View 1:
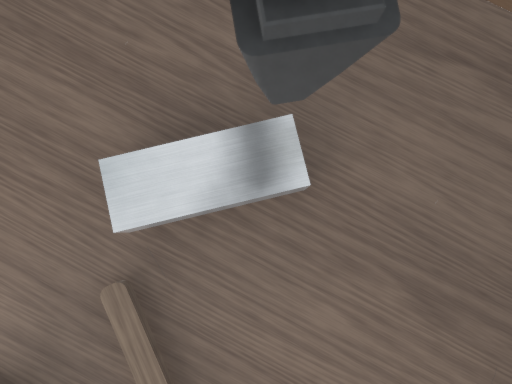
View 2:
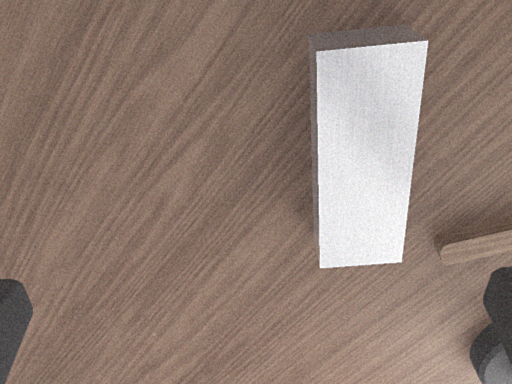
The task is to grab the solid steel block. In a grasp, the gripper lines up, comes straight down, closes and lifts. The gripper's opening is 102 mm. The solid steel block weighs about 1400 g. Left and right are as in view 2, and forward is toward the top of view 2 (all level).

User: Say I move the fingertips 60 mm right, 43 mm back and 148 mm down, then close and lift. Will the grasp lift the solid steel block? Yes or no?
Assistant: Yes

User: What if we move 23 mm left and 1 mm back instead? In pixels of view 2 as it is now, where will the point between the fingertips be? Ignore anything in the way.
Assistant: (155, 293)
